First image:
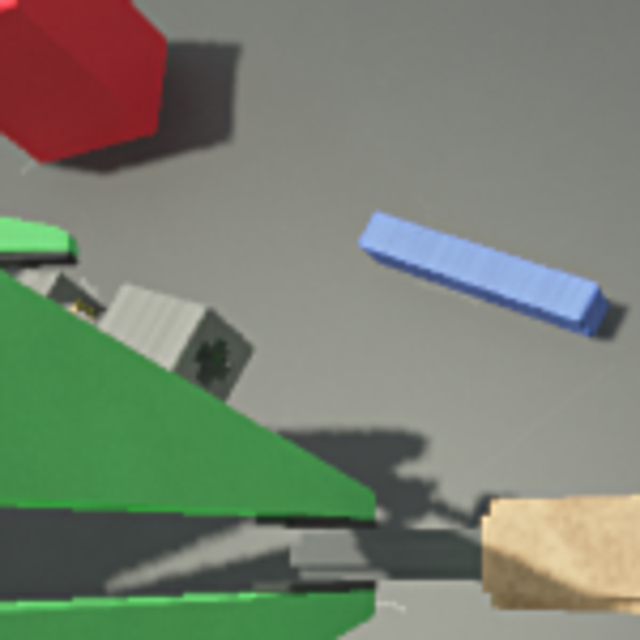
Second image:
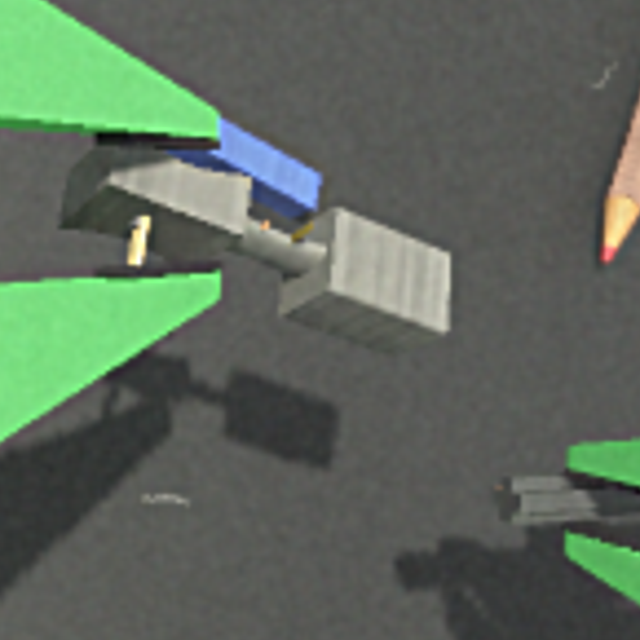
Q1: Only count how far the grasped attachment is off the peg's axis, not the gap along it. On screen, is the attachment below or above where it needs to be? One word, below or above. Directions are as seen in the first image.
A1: above
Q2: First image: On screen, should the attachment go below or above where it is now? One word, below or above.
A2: below
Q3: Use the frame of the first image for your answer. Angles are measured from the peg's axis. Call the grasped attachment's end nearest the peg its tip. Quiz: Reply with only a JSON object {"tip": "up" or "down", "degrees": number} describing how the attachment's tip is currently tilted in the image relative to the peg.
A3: {"tip": "down", "degrees": 17}
